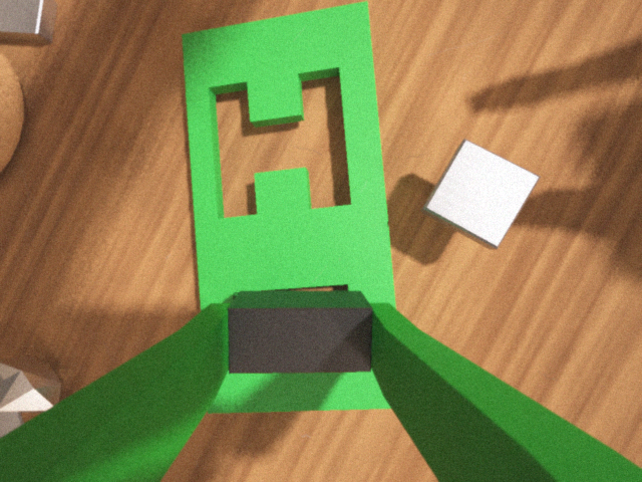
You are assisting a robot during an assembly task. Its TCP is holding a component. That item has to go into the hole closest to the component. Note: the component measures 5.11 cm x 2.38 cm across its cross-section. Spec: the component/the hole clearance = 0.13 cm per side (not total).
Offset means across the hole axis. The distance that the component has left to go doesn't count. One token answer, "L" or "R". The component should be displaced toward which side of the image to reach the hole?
L
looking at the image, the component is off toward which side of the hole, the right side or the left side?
the right side
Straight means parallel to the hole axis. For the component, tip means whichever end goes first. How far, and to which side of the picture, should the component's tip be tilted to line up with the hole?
11.0° to the right
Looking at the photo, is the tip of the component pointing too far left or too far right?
It's pointing too far left.
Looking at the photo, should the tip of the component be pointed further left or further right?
It should be pointed further right.
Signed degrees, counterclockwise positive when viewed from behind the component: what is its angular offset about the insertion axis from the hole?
-5.9
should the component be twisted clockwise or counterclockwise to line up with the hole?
counterclockwise
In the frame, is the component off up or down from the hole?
up
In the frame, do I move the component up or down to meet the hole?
down
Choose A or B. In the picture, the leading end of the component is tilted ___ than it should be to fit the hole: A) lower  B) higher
B
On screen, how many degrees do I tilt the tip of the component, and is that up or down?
7.3°, down
